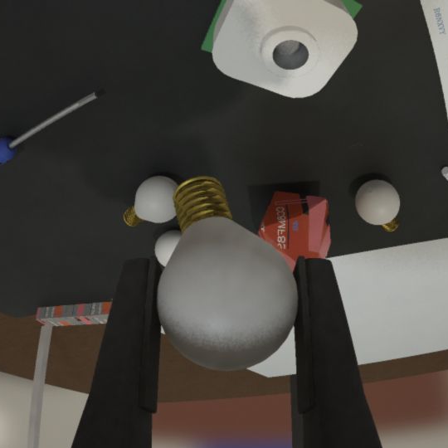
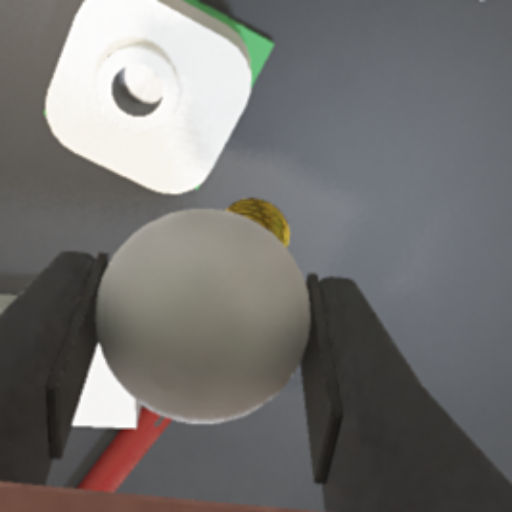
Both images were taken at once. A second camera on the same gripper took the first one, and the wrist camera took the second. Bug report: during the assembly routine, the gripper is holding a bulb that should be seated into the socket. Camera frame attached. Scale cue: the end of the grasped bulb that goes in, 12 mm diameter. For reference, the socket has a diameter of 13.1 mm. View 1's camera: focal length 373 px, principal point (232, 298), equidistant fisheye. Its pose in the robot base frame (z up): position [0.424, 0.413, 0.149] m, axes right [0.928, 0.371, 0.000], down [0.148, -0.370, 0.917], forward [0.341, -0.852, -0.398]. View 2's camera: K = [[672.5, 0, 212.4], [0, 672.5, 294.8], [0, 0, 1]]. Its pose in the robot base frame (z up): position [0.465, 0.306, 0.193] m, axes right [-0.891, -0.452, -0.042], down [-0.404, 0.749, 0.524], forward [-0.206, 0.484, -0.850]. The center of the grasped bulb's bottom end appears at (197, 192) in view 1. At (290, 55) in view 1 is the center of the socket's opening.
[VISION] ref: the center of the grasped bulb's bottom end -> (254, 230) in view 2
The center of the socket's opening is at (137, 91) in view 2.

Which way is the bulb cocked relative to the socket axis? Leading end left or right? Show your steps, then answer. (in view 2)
Leading end at (254, 230)
30 mm back along its center line: (197, 324)
If it were straight, that would be at (257, 336)
The difference has a component of 59.3 px left
At about 7.88 px/mm, that's 59.3 / 7.88 = 7.5 mm
Its tail end leans asin(7.5 / 30) = 14° that way, so its leading end points right
Answer: right
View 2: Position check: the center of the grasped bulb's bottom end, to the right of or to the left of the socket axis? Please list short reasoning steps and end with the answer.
Leading end at (254, 230), socket at (137, 91)
Gap along the axis ≈ 68.3 mm
Pushed straight in, it lands at (251, 109)
Its miss has a component of 115.8 px right
Scale that way ≈ 4.04 px/mm
Offset = 115.8 / 4.04 = 28.7 mm
Answer: right
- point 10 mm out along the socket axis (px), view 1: (293, 68)
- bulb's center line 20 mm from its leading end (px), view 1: (217, 265)
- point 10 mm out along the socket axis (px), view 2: (131, 102)
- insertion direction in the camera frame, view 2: [0.04, -0.52, 0.85]
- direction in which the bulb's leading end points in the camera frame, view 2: [0.29, -0.48, 0.83]
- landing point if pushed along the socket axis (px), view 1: (209, 49)
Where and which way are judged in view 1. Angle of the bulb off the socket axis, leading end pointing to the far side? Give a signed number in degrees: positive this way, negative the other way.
-2
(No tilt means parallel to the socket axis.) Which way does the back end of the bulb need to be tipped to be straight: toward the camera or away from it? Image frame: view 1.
The back end needs to be tipped toward the camera.
